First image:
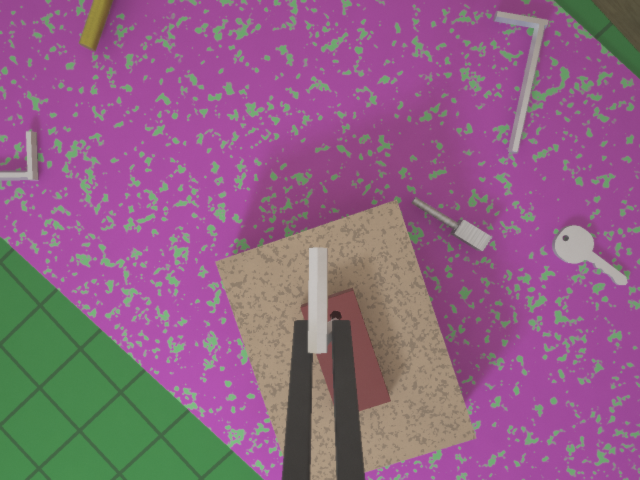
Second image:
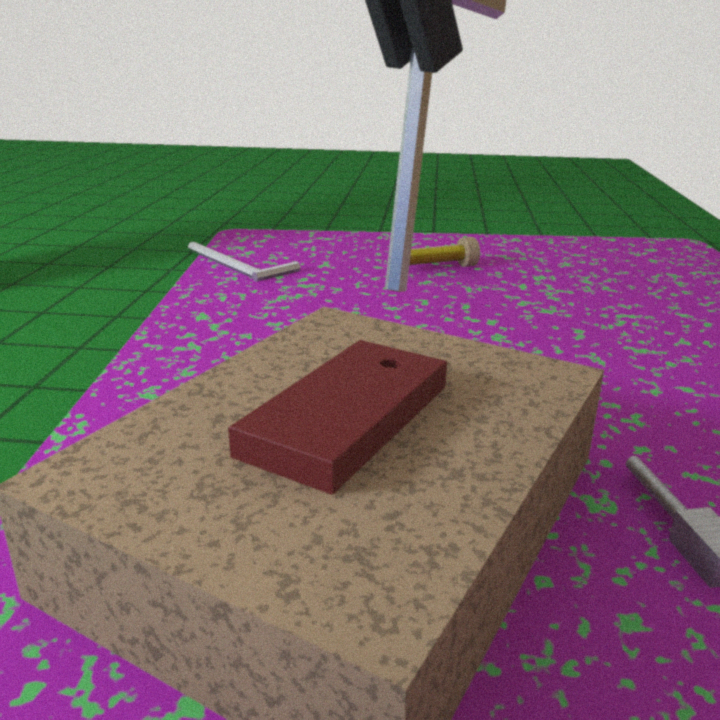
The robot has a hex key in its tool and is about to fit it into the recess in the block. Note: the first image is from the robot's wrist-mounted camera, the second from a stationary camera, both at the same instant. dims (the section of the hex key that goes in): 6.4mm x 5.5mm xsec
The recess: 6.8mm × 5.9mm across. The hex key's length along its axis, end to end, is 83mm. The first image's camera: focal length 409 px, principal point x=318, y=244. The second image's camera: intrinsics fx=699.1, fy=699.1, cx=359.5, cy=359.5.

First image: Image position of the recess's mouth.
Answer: x=335, y=316

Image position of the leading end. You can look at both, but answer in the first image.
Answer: x=335, y=324

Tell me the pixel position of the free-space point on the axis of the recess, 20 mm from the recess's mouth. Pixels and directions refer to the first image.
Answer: x=335, y=324

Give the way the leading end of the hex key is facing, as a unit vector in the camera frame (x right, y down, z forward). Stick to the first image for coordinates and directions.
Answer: [0.11, 0.13, 0.99]

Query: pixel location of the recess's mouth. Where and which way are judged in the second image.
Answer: x=390, y=363

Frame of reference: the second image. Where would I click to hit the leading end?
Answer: x=395, y=290

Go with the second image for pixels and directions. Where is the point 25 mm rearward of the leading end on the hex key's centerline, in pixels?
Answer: x=405, y=201

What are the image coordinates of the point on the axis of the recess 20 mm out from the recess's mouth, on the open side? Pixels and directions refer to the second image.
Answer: x=393, y=300

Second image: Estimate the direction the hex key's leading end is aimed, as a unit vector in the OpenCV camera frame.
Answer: [-0.10, 0.96, 0.27]

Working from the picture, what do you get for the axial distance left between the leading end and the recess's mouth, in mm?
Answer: 22.7

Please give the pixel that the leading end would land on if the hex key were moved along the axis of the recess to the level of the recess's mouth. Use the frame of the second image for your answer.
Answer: x=392, y=361

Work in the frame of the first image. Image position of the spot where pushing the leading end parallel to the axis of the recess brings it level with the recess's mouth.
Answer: x=335, y=314

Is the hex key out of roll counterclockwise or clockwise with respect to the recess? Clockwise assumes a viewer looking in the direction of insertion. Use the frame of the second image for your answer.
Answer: Clockwise

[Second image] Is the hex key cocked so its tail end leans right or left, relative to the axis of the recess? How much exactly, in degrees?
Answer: 4.4 deg right

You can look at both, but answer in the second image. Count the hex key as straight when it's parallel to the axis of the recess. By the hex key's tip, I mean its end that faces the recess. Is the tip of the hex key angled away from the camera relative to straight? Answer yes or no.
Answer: no

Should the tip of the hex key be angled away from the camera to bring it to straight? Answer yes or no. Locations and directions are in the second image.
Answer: yes

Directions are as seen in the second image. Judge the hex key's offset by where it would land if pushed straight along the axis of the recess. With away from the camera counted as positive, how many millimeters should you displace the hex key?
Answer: -0.9 mm

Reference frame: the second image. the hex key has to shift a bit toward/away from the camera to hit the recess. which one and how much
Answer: toward, 0.9 mm

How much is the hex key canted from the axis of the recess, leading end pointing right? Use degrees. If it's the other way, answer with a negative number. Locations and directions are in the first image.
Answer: 3.7

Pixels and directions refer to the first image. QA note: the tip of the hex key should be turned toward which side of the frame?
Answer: Left
